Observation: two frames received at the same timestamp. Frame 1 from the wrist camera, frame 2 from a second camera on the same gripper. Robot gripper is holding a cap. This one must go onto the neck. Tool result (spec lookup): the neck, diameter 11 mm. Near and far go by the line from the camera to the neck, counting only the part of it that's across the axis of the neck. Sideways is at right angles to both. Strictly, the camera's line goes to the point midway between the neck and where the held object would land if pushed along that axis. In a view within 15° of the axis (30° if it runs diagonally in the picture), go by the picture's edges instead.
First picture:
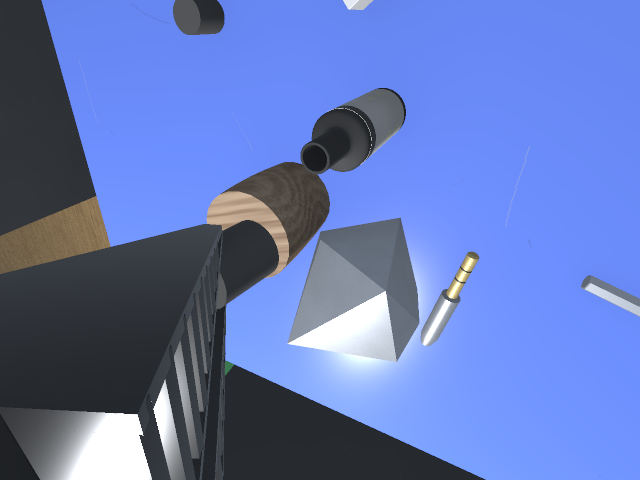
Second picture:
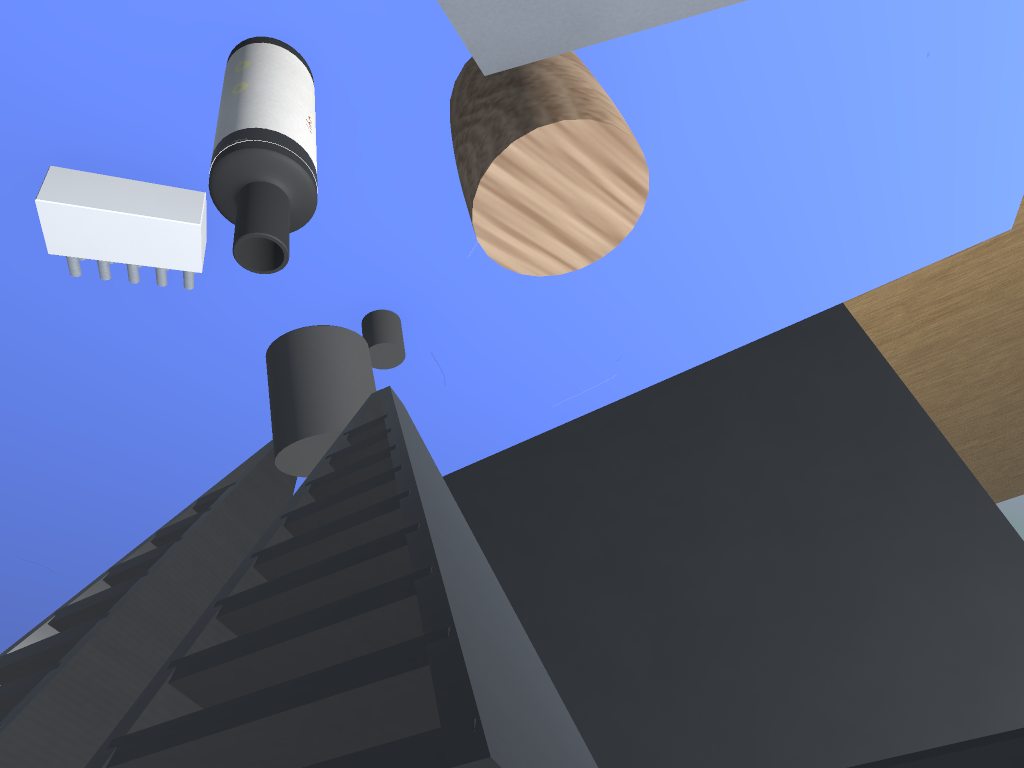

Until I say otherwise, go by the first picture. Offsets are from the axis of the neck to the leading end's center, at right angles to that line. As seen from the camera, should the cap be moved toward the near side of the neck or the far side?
near
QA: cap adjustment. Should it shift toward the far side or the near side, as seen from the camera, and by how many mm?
Near side, 10 mm
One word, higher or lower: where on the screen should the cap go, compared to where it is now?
higher
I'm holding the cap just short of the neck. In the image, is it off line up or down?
down
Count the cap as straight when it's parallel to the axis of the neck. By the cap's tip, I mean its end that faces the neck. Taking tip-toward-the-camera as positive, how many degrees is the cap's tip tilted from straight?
5.7 degrees
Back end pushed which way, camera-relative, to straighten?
Toward the camera.
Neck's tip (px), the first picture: (314, 158)
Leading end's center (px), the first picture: (256, 247)
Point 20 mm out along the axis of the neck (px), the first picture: (284, 178)
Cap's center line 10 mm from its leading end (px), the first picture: (229, 263)
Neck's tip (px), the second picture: (261, 254)
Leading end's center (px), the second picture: (318, 353)
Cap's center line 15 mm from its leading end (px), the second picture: (329, 432)
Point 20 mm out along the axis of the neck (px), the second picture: (257, 323)
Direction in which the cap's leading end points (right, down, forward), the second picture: [-0.25, -0.86, 0.44]
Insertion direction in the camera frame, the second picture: [-0.21, -0.79, 0.58]
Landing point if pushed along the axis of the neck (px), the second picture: (315, 220)
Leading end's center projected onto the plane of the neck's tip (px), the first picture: (313, 198)
